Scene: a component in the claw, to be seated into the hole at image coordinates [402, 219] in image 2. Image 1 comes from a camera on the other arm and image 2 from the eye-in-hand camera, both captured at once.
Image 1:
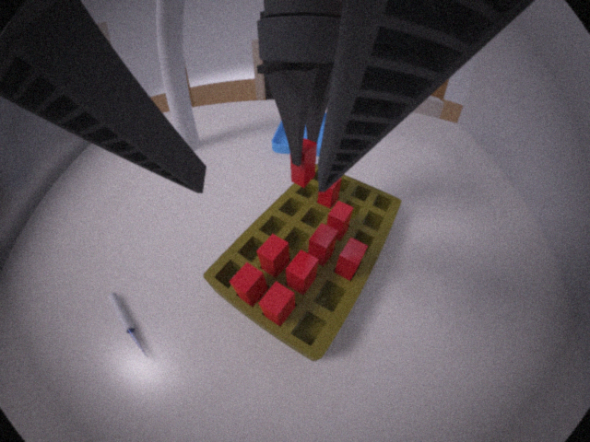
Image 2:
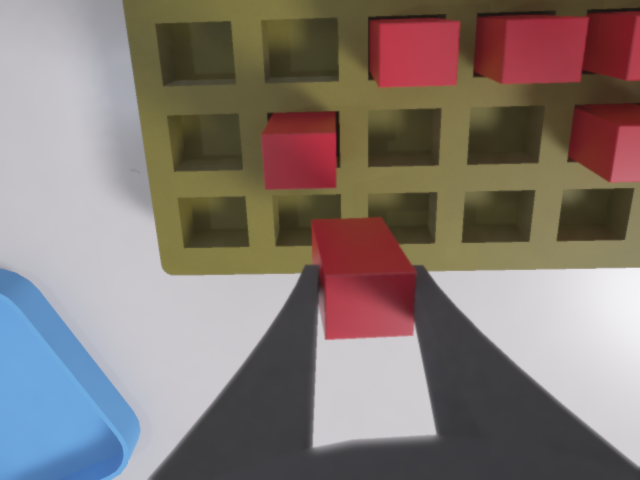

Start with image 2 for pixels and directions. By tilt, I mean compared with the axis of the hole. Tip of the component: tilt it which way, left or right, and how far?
7° to the right
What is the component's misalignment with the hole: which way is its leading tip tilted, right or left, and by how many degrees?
Left, 7 degrees
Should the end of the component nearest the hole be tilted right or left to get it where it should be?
right
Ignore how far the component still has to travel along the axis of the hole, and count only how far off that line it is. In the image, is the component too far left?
Yes
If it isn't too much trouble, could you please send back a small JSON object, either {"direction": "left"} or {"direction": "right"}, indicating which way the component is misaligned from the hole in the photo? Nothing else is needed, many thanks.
{"direction": "left"}
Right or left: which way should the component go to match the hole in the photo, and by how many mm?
Right, 20 mm
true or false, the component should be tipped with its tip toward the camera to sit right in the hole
true
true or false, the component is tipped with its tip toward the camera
false
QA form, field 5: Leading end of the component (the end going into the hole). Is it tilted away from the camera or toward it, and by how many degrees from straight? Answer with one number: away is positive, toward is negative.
2°
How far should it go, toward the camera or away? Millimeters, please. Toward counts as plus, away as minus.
-6 mm
